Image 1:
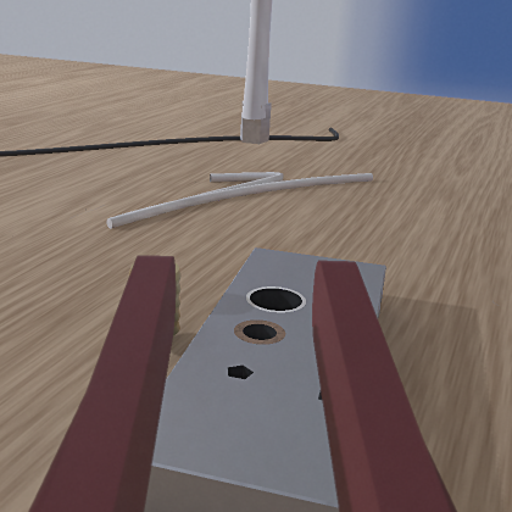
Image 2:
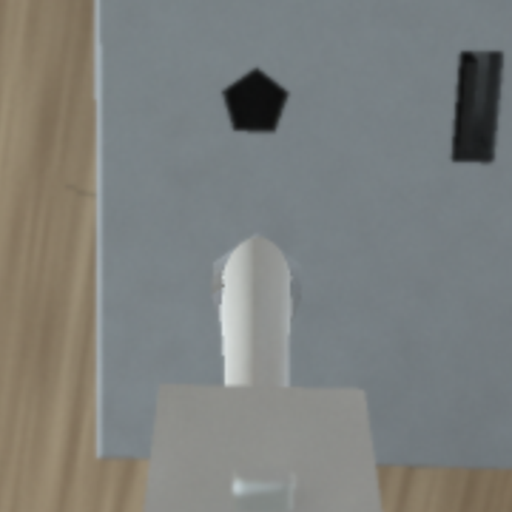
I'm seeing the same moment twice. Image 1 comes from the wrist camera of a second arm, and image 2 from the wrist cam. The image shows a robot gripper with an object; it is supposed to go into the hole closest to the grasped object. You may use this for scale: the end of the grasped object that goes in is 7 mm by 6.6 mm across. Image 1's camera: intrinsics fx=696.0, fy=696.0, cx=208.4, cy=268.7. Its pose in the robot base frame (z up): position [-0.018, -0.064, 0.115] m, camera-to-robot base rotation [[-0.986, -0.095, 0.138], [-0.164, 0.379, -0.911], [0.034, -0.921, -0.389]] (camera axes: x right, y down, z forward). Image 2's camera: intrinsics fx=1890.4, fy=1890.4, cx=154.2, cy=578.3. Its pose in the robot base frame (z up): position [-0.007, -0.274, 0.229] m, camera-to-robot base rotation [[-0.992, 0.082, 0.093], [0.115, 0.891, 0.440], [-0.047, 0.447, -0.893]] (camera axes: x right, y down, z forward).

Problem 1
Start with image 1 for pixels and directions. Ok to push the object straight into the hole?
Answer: Yes. It's lined up and straight, so push it straight in.
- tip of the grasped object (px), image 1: [253, 141]
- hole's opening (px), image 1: [239, 372]
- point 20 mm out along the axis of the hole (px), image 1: [243, 305]
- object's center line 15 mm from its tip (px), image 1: [257, 75]
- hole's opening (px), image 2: [255, 103]
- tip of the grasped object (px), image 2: [255, 275]
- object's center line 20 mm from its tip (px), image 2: [256, 359]
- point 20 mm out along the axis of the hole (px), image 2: [255, 146]
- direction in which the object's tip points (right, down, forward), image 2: [0.05, -0.45, 0.89]
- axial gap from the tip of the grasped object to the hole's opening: 63.3 mm
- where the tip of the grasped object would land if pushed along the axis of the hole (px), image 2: [255, 103]
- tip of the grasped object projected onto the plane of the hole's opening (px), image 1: [239, 372]
